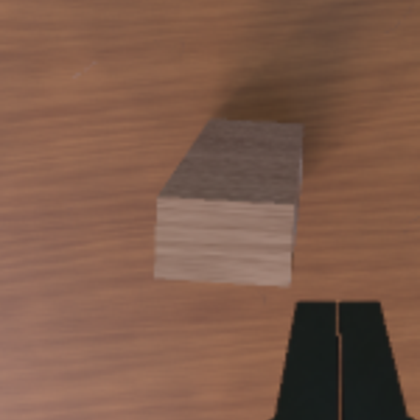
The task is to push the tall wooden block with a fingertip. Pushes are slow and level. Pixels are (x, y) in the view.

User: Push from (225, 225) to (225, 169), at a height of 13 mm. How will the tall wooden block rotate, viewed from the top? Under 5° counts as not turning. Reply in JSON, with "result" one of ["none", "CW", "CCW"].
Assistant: {"result": "CW"}
